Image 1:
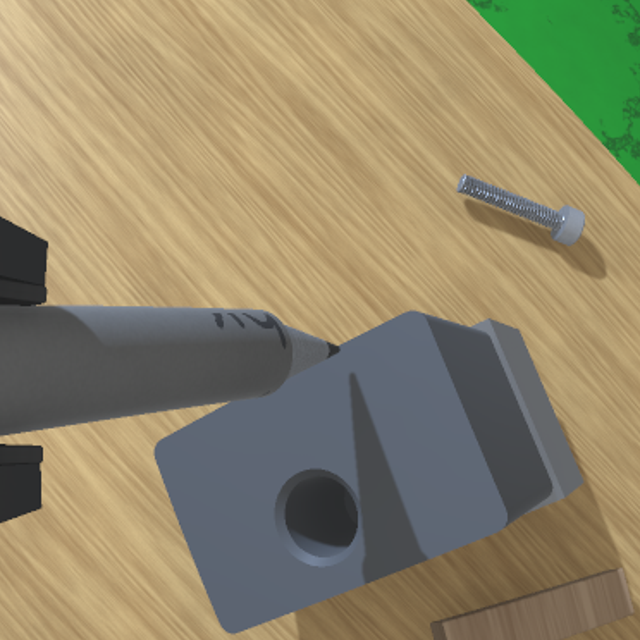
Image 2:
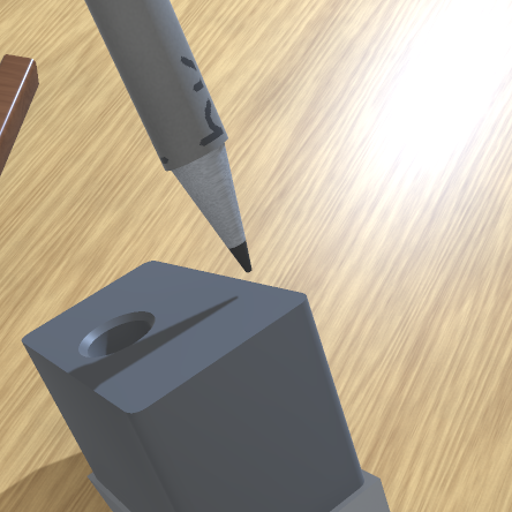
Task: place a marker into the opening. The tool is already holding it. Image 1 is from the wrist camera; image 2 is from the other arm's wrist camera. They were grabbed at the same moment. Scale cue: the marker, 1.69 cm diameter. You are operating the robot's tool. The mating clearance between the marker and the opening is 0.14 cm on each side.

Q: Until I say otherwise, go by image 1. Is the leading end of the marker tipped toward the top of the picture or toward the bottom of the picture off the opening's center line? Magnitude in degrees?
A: 4° up

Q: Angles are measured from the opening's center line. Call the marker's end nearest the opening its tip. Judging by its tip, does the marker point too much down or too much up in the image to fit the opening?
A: up

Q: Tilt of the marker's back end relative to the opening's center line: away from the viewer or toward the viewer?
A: Away

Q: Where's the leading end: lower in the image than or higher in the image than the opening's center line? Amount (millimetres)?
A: 38.4 mm higher

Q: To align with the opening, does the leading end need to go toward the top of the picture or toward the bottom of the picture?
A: Down

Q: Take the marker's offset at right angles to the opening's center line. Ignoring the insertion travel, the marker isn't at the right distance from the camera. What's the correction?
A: Move it farther from the camera.

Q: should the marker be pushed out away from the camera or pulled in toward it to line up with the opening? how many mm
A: pushed out away from the camera, 12.1 mm
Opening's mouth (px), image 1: (317, 518)
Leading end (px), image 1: (337, 349)
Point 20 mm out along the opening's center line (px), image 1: (277, 530)
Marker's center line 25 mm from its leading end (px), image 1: (278, 352)
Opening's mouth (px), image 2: (116, 333)
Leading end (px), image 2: (249, 271)
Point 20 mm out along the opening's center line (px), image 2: (87, 271)
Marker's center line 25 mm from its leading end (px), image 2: (209, 184)
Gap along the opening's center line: 4.7 mm
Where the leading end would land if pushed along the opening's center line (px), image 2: (254, 286)
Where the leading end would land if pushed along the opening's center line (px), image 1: (345, 350)

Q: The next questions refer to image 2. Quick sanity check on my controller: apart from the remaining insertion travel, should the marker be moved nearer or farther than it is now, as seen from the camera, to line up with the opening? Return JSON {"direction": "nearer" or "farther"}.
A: {"direction": "farther"}

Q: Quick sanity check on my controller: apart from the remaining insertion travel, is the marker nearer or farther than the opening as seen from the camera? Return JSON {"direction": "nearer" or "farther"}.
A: {"direction": "nearer"}
